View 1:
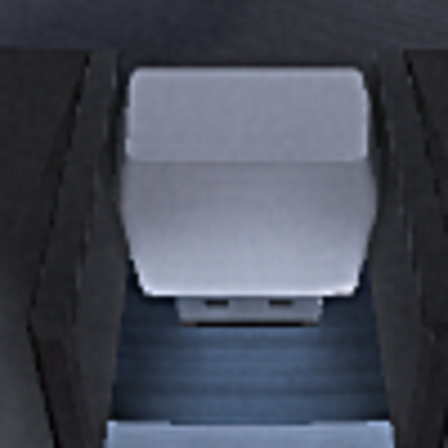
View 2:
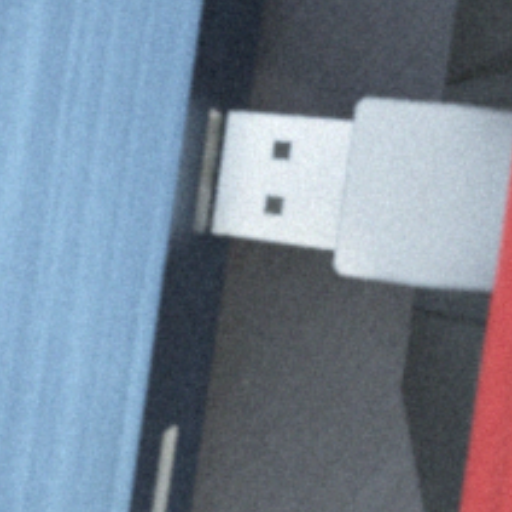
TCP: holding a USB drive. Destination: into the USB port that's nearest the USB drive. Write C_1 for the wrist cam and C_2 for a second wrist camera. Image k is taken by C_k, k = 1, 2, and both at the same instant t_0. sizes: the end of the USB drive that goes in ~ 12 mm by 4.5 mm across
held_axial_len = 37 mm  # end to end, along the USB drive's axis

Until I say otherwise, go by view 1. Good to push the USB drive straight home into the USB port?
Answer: Yes. It's lined up and straight, so slide it straight in.
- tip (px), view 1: (249, 298)
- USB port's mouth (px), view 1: (249, 303)
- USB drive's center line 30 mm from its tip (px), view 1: (247, 164)
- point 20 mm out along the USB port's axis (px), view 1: (249, 226)
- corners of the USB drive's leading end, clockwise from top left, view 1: (181, 274), (316, 274), (318, 320), (179, 320)
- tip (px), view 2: (223, 173)
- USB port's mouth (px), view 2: (208, 171)
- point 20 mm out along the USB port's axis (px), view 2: (422, 196)
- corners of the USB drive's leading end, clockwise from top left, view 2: (227, 110), (236, 116), (220, 233), (210, 232)
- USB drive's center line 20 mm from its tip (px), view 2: (440, 198)
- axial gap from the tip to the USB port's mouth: 1.6 mm
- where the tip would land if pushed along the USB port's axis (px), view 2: (208, 171)
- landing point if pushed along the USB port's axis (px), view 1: (249, 303)
